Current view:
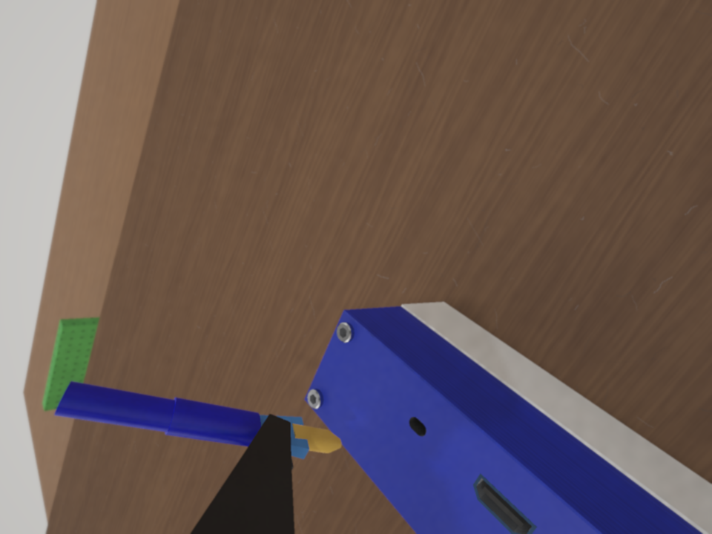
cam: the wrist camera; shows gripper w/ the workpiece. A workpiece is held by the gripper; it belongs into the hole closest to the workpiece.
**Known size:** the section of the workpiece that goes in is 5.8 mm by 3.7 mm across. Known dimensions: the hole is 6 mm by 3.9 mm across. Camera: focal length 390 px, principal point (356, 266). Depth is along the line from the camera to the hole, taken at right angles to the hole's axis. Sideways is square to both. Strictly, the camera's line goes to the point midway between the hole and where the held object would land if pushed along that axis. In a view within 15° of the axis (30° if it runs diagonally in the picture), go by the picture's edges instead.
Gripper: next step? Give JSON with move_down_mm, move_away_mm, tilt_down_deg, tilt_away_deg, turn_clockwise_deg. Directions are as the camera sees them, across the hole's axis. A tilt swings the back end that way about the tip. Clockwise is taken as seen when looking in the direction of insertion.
{"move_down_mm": 4.4, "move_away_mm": -2.4, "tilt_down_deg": 26, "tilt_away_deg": -8, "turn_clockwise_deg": 1}

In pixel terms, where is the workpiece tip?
(339, 443)

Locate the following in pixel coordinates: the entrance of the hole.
(417, 426)

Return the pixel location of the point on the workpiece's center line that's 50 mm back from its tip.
(114, 406)

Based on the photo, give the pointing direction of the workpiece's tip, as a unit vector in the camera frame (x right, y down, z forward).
[0.84, 0.33, 0.43]

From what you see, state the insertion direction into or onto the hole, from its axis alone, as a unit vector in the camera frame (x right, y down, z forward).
[0.66, 0.04, 0.75]

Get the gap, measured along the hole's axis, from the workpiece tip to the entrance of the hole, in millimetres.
28.5 mm

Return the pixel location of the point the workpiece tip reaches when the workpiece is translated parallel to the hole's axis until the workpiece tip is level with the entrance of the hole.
(405, 414)

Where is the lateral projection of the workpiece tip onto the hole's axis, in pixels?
(352, 458)
